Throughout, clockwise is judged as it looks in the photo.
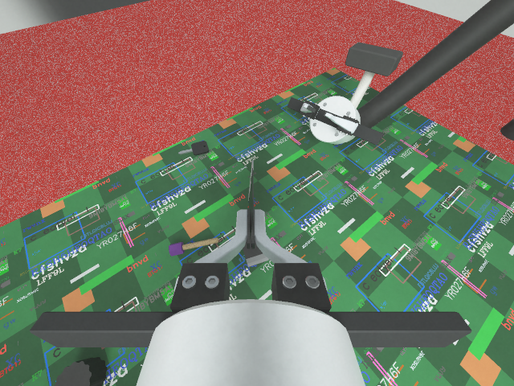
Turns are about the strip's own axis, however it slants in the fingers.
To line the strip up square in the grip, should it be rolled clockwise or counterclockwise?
Counterclockwise
